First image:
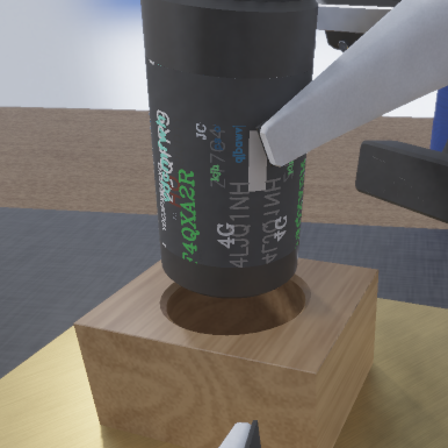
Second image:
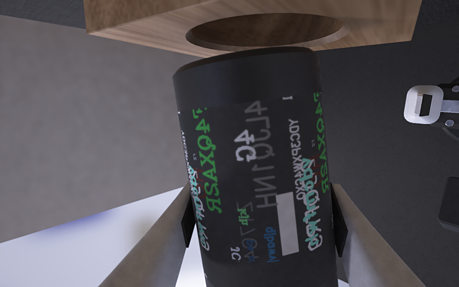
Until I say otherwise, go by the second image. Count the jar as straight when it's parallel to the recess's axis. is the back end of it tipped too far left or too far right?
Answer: right
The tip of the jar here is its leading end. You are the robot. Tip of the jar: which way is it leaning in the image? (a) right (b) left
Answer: b
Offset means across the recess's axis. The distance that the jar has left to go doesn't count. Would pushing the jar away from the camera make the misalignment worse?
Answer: No
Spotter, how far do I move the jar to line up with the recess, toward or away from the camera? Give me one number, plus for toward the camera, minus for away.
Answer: -3.5 mm
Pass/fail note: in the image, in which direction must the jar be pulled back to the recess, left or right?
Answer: Right
